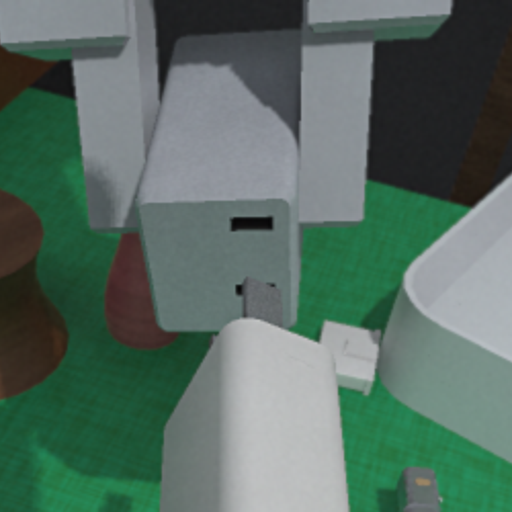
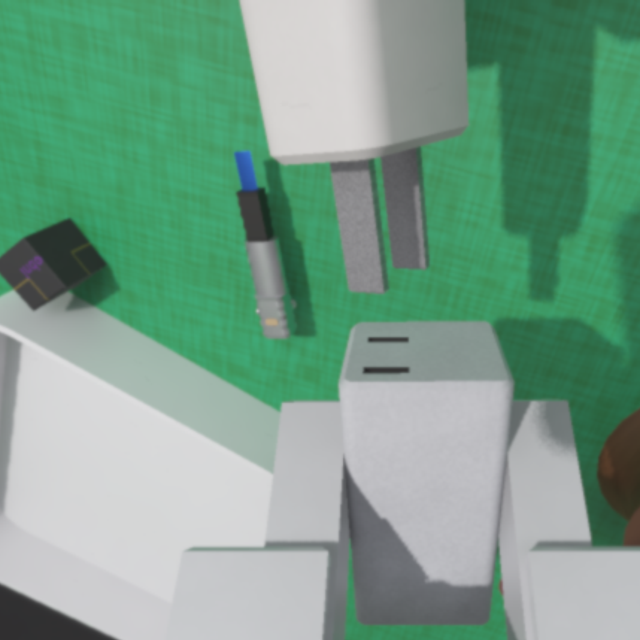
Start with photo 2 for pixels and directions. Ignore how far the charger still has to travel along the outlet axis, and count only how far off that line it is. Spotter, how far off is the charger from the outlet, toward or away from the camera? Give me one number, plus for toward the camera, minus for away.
-2 mm
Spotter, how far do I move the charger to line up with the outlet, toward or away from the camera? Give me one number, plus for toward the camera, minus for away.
+2 mm
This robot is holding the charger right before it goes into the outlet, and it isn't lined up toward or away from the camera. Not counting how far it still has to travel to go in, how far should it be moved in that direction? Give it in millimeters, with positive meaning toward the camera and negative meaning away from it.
+2 mm
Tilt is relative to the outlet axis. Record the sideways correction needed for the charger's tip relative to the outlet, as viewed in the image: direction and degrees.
Left, 5.4°
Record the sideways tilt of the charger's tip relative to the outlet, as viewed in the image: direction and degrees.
Right, 5.4°
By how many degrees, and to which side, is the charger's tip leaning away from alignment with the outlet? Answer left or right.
5.4 degrees, right
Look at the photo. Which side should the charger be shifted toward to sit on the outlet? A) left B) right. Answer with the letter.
A
